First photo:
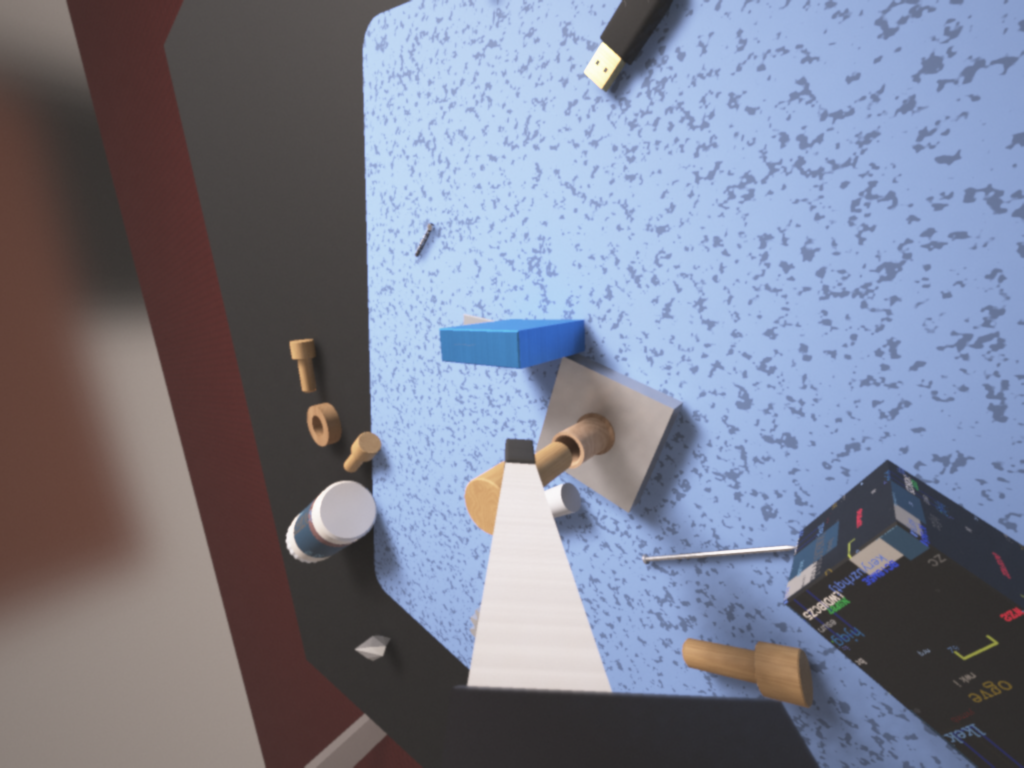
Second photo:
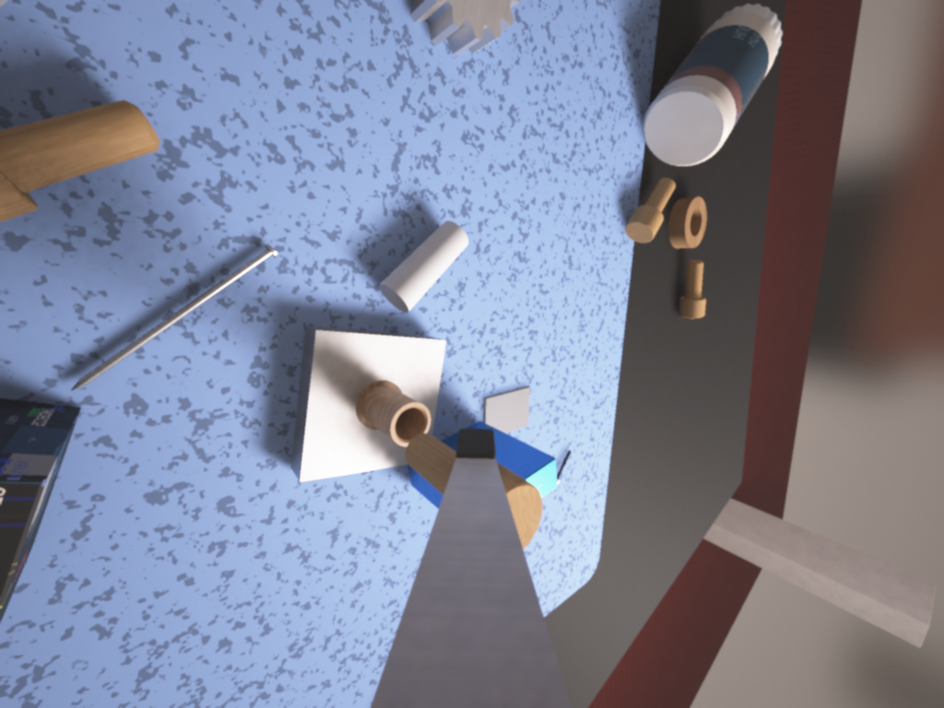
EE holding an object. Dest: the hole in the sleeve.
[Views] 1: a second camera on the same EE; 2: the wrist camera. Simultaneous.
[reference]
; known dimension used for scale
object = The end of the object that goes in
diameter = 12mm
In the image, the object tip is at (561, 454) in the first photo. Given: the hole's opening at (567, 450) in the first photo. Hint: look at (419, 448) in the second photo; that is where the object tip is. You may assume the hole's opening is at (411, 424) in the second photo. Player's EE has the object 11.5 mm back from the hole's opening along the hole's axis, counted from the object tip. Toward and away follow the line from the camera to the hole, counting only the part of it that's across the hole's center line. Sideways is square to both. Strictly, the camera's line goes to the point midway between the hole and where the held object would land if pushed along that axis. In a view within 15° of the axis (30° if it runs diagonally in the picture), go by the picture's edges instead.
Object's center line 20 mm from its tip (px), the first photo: (534, 474)
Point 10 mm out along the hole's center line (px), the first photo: (554, 458)
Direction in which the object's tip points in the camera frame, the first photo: [0.59, -0.22, 0.78]
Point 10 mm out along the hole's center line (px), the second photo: (426, 434)
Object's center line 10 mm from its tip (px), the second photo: (434, 460)
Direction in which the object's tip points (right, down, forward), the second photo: [-0.59, -0.18, 0.79]
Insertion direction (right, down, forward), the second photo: [-0.63, -0.18, 0.76]
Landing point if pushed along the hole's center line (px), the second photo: (402, 436)
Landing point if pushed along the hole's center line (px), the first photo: (575, 445)

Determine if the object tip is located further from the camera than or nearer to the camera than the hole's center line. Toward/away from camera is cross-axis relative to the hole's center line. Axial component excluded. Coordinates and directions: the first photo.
Nearer

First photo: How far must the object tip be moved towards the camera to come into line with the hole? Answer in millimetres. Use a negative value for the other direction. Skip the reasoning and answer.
-5.3

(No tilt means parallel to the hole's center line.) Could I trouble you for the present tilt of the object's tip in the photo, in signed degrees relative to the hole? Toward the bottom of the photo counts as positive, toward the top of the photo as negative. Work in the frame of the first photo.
-2.6°

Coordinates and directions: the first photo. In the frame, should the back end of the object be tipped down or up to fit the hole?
up

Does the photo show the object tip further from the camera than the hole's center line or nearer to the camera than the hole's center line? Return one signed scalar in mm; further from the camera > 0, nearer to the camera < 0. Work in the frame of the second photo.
-0.3
